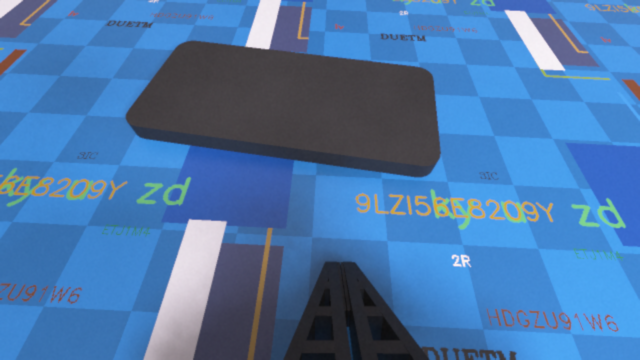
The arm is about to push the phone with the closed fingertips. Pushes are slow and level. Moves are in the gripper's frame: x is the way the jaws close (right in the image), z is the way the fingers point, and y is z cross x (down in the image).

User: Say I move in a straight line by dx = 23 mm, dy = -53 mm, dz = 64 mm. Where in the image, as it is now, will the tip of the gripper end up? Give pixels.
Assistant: (377, 112)

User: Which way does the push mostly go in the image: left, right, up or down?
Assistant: up

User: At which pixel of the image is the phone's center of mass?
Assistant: (291, 100)

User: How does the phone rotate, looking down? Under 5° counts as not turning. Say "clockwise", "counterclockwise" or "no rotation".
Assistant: counterclockwise

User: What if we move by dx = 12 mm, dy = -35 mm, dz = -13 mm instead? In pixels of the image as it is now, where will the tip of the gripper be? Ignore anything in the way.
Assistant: (389, 191)
